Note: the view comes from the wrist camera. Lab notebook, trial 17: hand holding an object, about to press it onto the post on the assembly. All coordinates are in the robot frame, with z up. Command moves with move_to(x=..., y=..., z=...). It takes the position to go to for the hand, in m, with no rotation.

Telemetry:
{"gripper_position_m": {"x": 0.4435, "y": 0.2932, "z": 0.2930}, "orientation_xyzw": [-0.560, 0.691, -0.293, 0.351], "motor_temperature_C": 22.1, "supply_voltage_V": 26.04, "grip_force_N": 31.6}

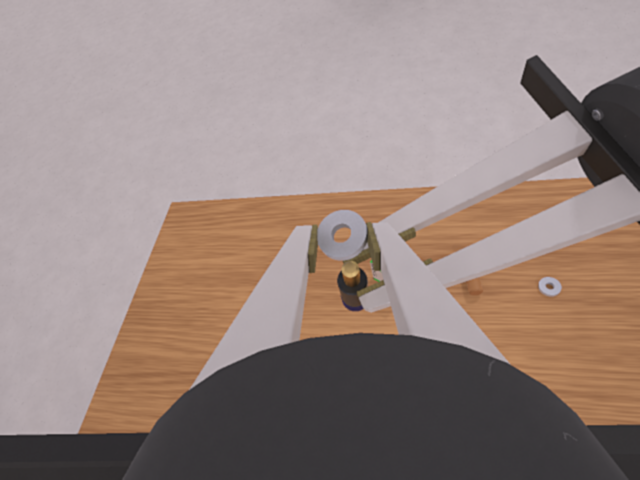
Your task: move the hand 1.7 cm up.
move_to(x=0.4435, y=0.2932, z=0.3100)
